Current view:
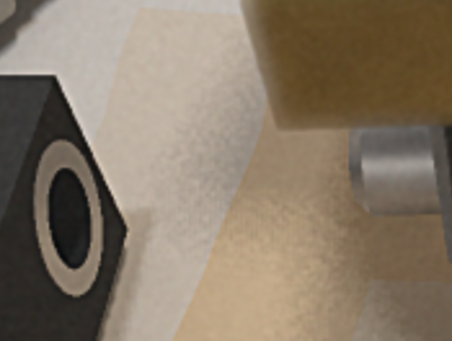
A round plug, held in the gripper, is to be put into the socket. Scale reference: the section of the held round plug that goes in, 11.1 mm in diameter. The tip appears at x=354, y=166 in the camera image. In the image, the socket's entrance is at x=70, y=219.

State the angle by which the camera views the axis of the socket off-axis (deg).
66
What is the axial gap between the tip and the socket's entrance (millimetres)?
32.7
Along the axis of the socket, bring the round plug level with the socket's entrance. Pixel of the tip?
x=66, y=167
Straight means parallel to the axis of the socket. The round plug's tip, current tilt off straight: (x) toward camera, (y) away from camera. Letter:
x
